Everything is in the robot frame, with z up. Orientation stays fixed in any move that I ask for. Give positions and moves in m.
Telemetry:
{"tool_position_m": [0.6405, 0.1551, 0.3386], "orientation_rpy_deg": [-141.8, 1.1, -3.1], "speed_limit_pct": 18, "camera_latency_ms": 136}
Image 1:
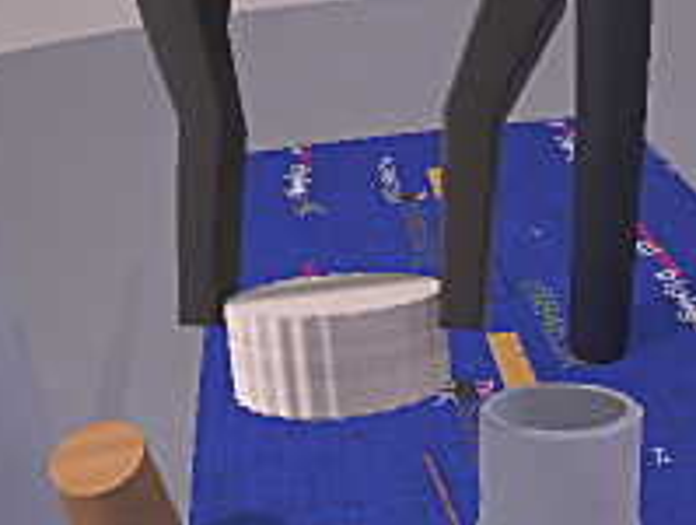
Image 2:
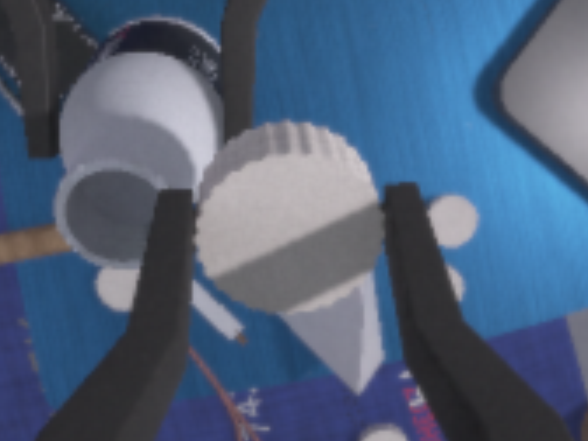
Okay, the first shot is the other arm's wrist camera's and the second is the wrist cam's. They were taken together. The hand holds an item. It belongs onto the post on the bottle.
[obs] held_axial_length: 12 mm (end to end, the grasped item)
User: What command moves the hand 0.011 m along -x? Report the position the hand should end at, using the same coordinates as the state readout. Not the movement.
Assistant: [0.6295, 0.1551, 0.3386]
